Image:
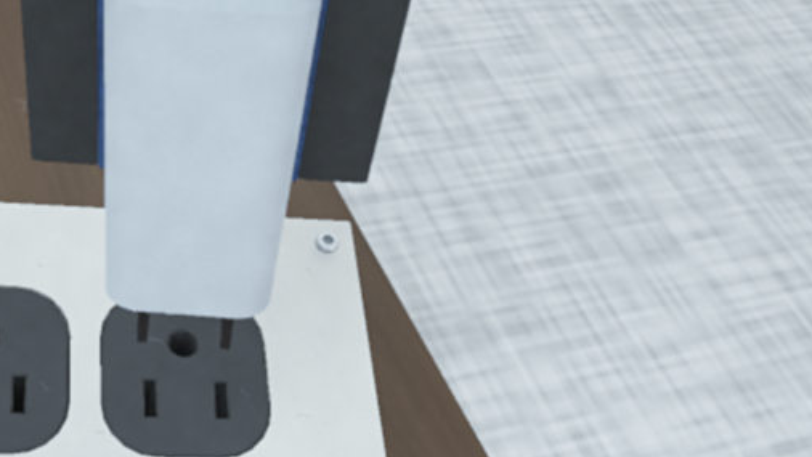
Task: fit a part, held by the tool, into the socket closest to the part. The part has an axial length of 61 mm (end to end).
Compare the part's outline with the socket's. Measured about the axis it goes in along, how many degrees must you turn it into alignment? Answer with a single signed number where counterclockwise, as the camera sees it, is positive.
+8.0 degrees

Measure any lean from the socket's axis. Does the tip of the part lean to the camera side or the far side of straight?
It leans to the camera side, by 14.4°.

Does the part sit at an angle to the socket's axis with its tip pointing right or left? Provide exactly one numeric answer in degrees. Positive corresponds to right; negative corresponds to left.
11.1
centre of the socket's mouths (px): [184, 372]
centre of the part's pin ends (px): [186, 310]
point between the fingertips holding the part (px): [200, 133]
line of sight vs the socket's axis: 27.8°
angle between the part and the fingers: 0.0°
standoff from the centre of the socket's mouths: 20.0 mm
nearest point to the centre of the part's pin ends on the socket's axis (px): [206, 317]
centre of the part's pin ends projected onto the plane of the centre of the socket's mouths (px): [166, 365]
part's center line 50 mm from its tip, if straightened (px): [263, 91]
